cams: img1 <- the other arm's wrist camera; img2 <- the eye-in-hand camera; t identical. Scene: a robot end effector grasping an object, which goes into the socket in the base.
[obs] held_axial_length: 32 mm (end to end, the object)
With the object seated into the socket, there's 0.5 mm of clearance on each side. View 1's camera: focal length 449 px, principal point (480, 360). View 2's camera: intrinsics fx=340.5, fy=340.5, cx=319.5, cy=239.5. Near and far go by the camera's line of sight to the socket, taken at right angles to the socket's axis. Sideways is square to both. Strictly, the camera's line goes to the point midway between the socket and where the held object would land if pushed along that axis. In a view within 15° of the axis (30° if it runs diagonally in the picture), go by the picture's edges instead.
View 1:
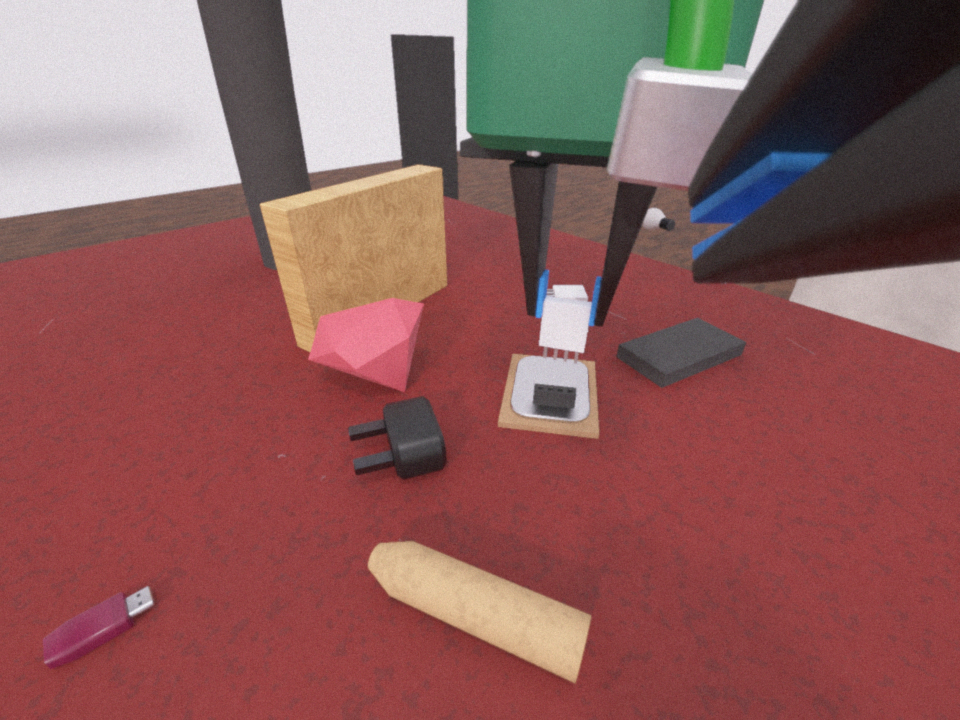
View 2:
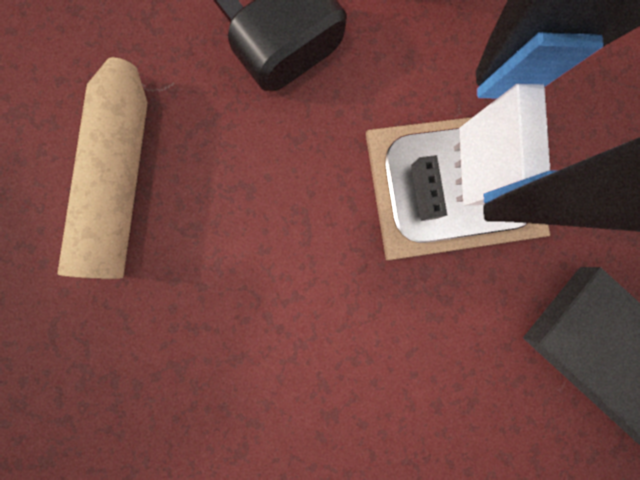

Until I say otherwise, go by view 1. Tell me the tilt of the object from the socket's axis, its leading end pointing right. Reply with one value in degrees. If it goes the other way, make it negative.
-1.0
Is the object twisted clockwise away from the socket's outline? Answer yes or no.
Yes
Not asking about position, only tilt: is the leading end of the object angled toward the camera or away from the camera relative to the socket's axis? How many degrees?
1.7° toward
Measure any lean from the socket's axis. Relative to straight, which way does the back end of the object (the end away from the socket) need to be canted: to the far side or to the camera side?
Camera side
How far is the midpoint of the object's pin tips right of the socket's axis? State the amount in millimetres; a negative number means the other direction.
0.7
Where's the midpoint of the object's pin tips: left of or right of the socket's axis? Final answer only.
Right
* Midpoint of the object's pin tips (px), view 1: (560, 360)
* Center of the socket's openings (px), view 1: (555, 389)
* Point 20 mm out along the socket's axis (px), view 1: (558, 357)
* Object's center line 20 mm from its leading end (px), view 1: (564, 324)
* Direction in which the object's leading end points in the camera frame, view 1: [-0.02, 0.84, 0.54]
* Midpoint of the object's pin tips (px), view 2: (457, 174)
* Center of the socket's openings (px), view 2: (433, 186)
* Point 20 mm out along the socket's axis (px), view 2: (460, 170)
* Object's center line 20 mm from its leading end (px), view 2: (498, 152)
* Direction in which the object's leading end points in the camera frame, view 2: [-0.09, 0.06, 0.99]
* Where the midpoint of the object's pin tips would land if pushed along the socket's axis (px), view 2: (433, 188)
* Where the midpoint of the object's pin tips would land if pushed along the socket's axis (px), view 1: (556, 389)
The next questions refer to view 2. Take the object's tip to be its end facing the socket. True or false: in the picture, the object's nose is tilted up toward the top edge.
True
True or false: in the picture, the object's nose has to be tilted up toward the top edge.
False
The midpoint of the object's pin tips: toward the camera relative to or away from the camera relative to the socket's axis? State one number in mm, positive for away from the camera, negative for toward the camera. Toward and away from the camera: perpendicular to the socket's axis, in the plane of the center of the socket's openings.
-0.6
